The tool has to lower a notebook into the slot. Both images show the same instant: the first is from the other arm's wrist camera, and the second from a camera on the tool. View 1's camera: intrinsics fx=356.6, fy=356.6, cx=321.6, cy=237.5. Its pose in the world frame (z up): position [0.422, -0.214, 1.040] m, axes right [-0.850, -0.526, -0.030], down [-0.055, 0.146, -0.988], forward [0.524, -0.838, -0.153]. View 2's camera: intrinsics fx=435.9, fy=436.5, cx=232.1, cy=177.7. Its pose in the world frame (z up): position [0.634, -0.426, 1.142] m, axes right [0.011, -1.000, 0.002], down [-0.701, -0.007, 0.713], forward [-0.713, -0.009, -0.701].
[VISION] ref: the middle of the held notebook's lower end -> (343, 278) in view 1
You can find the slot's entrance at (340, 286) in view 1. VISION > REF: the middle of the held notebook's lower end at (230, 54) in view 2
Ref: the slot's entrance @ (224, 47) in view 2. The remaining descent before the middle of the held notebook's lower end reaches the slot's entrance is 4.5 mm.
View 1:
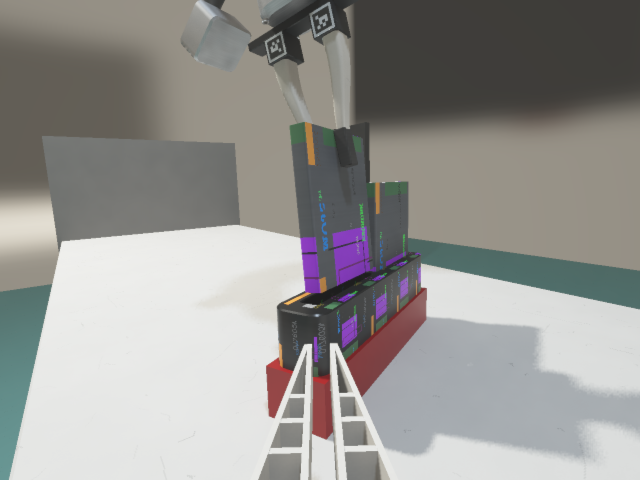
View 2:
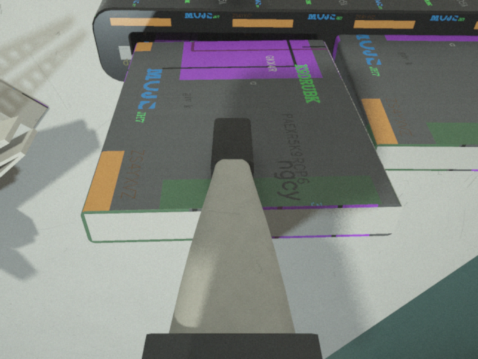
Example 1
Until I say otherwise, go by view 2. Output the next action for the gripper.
Tilt the notebook's rear end 5° further from the camera, pivoting on its leading end. Shift the notebook 3 mm to the left and 1 mm nearer to the camera. Then slide it straight in.
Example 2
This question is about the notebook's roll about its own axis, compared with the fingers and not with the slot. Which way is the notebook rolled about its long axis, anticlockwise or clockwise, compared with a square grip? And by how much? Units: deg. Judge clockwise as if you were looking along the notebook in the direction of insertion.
0°
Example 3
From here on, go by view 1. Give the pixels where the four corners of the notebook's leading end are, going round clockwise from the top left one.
(304, 292), (360, 268), (373, 268), (320, 293)
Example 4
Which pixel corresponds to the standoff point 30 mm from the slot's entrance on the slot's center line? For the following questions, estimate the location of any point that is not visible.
(339, 243)
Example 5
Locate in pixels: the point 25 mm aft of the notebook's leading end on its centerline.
(340, 243)
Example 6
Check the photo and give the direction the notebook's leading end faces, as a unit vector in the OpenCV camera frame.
[0.09, 0.99, 0.08]
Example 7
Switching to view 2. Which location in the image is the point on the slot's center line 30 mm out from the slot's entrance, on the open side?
(223, 86)
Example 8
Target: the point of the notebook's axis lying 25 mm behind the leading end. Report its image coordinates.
(232, 82)
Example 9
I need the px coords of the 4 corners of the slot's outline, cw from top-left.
(129, 33), (318, 35), (314, 61), (133, 59)
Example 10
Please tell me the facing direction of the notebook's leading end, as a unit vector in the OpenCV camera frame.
[-0.03, -0.65, 0.76]
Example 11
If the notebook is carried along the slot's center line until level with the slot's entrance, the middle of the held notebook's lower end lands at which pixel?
(230, 49)
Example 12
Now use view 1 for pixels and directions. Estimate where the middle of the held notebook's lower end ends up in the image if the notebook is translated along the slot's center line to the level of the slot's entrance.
(343, 285)
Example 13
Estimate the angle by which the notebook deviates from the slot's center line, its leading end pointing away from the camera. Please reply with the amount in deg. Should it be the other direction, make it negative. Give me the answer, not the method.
-4
